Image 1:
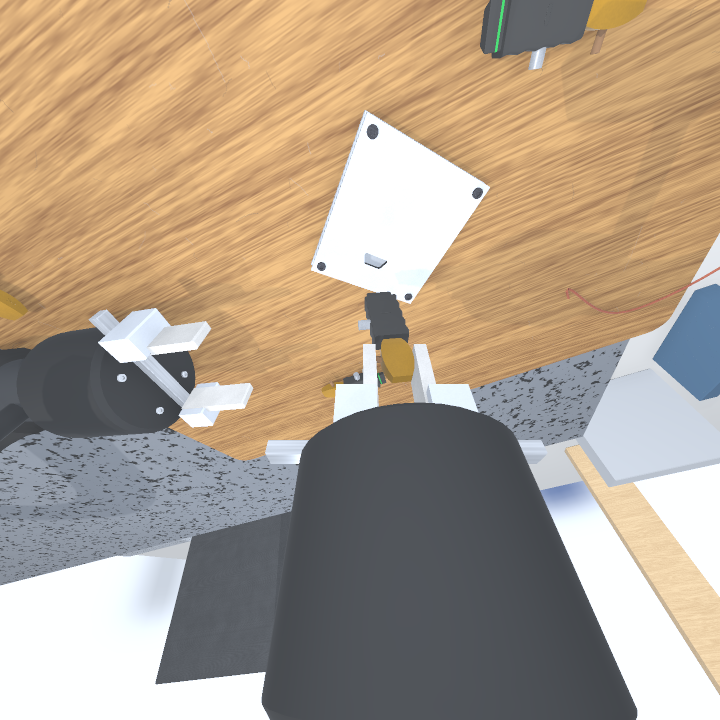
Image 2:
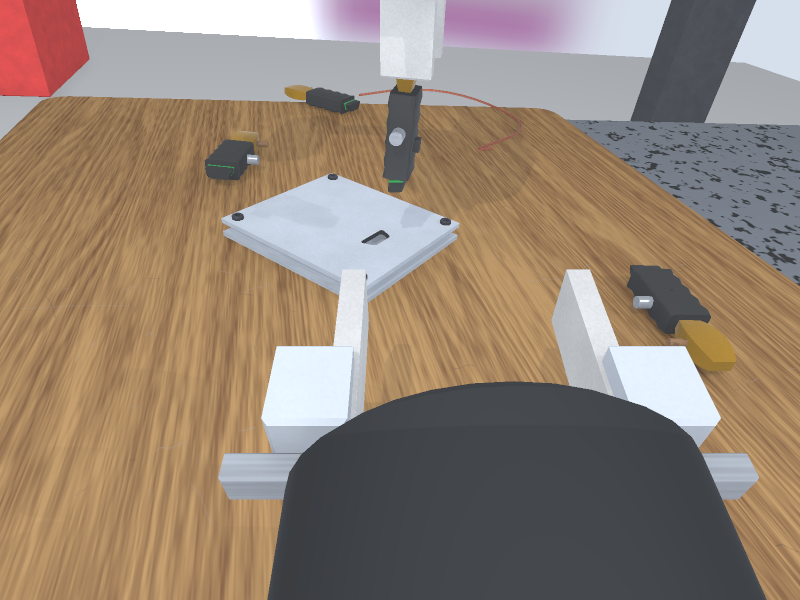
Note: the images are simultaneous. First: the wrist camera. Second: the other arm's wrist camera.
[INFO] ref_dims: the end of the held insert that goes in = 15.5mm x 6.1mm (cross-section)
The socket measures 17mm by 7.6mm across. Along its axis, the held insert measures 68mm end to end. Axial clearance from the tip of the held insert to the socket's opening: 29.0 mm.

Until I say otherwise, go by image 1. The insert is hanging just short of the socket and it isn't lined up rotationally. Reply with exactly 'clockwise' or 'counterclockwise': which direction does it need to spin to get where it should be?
clockwise
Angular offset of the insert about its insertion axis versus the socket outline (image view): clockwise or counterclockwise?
counterclockwise
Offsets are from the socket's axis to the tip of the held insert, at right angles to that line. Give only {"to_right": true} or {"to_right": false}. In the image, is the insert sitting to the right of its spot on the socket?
{"to_right": false}
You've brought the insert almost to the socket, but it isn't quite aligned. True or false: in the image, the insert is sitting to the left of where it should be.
True
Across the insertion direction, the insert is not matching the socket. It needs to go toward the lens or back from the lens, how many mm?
Toward the lens, 7.2 mm.
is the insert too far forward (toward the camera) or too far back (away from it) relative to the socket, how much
too far back, 7.2 mm
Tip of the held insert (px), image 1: (378, 296)
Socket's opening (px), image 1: (374, 261)
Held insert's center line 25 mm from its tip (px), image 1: (385, 321)
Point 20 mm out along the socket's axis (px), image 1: (379, 277)
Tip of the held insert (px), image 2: (397, 186)
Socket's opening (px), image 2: (377, 238)
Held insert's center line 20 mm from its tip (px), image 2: (401, 143)
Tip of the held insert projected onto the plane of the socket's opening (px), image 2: (392, 242)
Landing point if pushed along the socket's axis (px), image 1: (371, 272)
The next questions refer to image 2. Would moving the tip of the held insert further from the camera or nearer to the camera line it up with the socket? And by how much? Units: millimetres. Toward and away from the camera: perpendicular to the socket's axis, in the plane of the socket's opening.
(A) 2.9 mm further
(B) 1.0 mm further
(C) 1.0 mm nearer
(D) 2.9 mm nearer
A
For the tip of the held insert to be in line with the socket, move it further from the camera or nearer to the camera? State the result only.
Further
